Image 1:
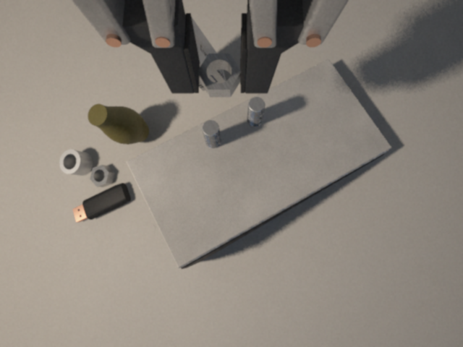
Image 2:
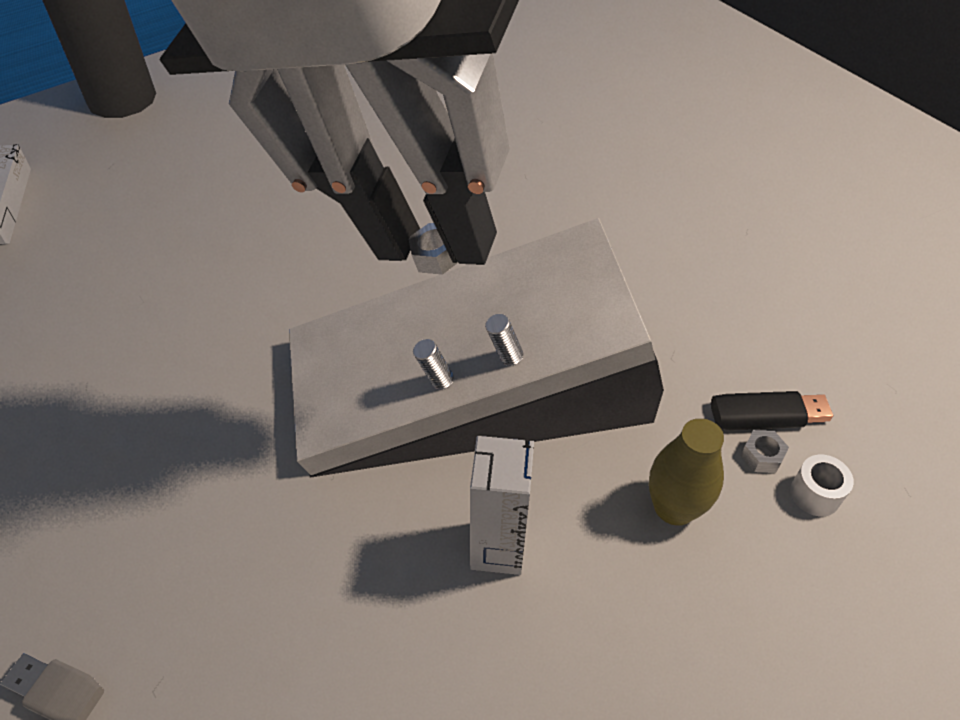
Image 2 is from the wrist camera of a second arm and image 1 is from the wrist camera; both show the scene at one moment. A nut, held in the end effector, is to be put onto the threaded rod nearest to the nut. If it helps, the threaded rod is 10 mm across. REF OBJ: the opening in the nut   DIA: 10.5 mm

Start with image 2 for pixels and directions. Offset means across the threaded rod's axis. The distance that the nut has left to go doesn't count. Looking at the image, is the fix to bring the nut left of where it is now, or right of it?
The fix is to bring it right.
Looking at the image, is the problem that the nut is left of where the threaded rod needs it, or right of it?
It's left of it.
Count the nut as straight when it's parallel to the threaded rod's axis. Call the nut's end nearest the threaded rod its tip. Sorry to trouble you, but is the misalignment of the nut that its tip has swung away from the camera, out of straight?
No
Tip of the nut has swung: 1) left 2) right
1
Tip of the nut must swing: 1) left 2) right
2
